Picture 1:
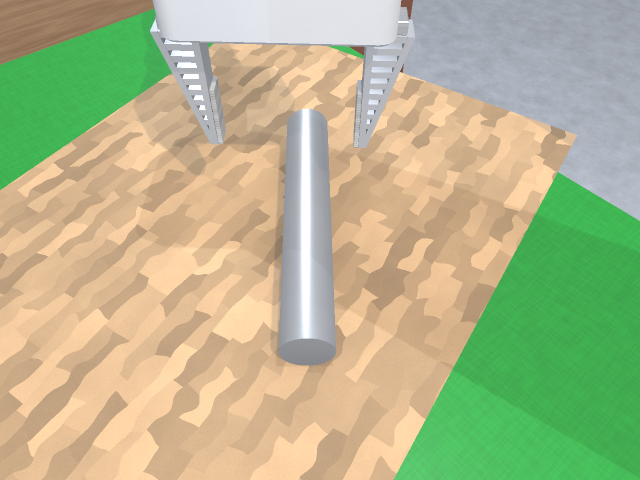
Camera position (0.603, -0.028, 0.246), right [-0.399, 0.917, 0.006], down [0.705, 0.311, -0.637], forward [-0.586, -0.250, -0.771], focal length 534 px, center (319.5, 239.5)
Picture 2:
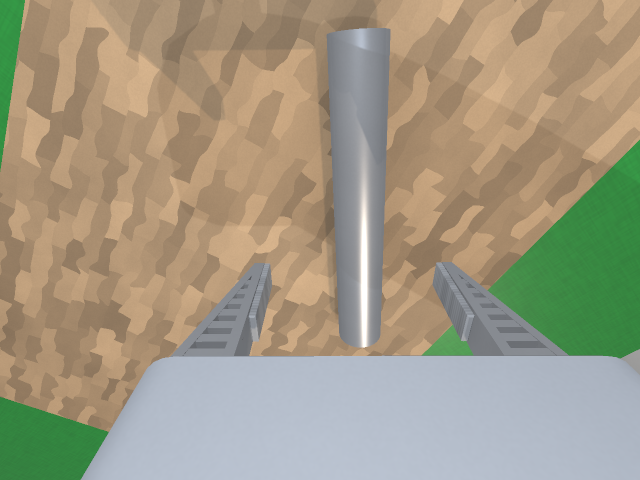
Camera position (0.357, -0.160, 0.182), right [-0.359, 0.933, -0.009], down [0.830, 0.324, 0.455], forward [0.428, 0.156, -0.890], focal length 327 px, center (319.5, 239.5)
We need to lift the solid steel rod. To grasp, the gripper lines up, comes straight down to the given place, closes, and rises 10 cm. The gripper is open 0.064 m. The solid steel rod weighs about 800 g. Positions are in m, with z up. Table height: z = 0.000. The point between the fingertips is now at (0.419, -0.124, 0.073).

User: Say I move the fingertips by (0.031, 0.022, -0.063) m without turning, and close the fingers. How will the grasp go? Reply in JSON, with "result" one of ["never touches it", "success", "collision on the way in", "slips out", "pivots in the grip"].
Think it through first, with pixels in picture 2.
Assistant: Open fingertips: (304, 269) and (408, 268)
Their height above the table: 0.011 m
Way in: clear.
The fingers overlap it by 0.017 m from their tips.
Width at the pads: 0.027 m
Once gripped, the pads press on it head-on.
Weight: about 800 g
Center of mass: (359, 214), 0.038 m horizontally from the middle of where it's gripped
That's more twist than the pads can resist.
Answer: {"result": "pivots in the grip"}

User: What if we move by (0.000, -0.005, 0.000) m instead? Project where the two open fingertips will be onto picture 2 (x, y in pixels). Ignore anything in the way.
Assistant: (258, 270) and (422, 269)

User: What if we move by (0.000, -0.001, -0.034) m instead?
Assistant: (279, 235) and (410, 234)

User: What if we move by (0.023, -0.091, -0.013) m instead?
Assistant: (50, 233) and (203, 232)

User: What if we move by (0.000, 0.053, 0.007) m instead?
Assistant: (395, 324) and (556, 324)

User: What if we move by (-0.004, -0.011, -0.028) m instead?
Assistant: (259, 226) and (398, 225)

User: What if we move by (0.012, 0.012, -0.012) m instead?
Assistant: (292, 288) and (434, 287)

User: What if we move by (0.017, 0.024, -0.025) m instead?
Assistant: (314, 288) and (444, 287)

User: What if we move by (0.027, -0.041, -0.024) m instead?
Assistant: (178, 265) and (312, 264)
